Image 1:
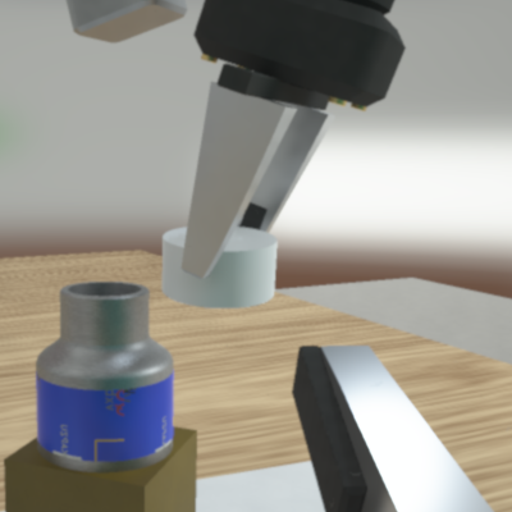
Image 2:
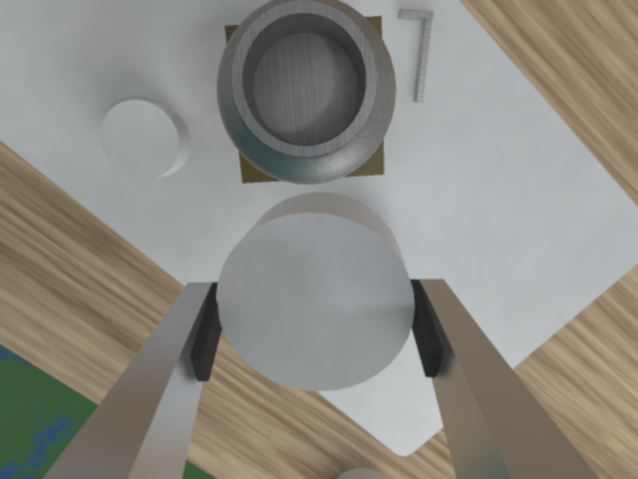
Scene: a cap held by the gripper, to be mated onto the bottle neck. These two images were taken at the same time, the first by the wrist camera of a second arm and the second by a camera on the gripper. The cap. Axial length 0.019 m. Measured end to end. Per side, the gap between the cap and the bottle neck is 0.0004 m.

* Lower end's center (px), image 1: (217, 291)
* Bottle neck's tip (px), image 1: (104, 288)
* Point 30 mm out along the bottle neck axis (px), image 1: (104, 204)
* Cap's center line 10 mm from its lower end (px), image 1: (218, 262)
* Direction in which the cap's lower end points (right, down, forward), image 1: [0.00, 0.96, 0.27]
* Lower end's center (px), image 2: (321, 270)
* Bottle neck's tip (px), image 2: (304, 82)
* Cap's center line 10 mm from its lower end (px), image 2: (317, 289)
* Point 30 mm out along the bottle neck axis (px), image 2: (299, 53)
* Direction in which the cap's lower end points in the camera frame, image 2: [0.09, -0.31, 0.95]
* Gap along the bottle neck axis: 0.22 cm
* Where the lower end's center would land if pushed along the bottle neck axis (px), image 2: (321, 267)
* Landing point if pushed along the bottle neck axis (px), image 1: (217, 297)

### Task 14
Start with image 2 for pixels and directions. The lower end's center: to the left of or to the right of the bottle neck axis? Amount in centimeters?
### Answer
0.36 cm right

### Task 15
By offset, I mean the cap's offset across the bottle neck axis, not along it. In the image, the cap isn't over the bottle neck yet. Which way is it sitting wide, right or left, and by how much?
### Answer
Right, 3.6 mm

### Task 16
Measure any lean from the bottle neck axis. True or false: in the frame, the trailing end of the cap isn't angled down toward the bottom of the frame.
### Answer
False

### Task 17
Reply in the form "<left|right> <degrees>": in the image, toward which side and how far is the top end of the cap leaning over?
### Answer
left 6

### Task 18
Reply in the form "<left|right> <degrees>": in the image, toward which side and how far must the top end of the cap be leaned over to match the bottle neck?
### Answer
right 6

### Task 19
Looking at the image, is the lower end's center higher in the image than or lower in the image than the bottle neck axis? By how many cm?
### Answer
4.14 cm lower

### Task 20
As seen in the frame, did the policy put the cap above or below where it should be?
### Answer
Below

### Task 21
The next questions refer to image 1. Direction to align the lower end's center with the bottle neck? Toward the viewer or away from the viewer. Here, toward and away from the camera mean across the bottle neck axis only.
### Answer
Away

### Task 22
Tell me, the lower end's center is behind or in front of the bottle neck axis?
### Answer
In front

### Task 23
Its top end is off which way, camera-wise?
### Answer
Toward the camera.

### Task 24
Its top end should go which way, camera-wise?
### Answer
Away from the camera.
